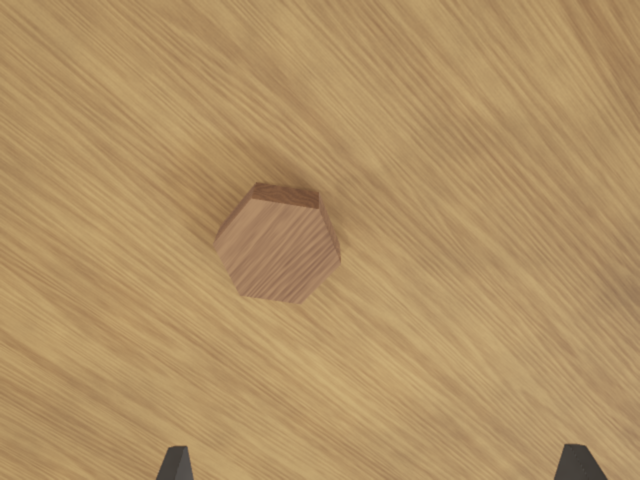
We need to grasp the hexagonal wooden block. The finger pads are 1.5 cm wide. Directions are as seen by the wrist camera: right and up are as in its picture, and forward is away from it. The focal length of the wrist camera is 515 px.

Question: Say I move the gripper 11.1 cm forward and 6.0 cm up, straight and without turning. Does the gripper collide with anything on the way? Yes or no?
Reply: Yes

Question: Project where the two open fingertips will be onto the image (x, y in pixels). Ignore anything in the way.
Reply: (257, 210) and (437, 208)

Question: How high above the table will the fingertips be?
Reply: 0.9 cm
